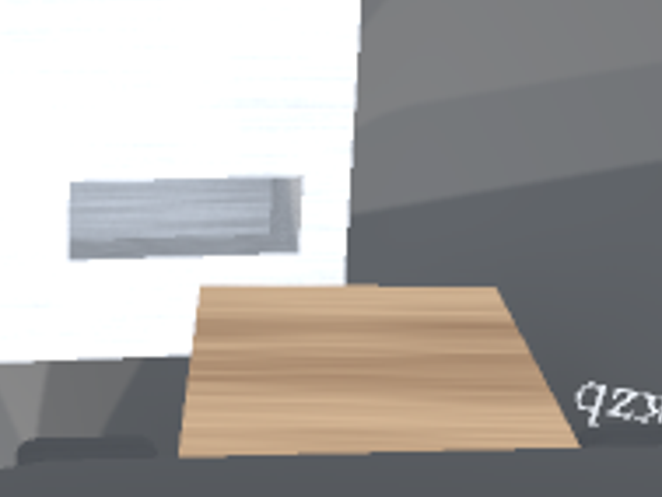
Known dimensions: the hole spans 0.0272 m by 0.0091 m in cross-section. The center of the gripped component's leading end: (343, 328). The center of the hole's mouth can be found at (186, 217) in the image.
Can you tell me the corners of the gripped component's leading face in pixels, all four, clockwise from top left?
(204, 287), (489, 290), (485, 368), (203, 364)
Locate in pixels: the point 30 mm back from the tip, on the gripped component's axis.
(364, 441)
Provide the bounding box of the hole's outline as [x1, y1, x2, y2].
[68, 175, 303, 260]
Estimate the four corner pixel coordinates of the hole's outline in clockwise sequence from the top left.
(69, 181), (303, 175), (299, 253), (68, 260)
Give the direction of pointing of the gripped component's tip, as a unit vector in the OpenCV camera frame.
[0.16, -0.29, 0.94]
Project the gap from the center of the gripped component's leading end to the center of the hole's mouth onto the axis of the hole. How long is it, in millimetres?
38 mm
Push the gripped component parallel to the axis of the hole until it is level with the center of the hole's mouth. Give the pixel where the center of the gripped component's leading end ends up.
(226, 243)
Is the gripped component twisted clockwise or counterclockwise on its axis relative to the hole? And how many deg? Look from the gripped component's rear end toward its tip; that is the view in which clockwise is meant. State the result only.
counterclockwise, 2°
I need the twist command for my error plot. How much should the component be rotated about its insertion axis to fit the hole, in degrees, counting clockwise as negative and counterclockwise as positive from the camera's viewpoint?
-2°
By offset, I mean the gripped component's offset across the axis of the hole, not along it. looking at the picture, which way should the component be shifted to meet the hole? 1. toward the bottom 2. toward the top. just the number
2
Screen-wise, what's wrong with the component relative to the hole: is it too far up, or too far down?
It's too far down on the screen.
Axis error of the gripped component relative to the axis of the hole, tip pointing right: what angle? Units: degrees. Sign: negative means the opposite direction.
17
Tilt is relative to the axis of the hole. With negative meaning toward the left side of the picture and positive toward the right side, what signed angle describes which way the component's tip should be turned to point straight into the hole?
-17°
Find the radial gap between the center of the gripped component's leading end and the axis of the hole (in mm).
6 mm
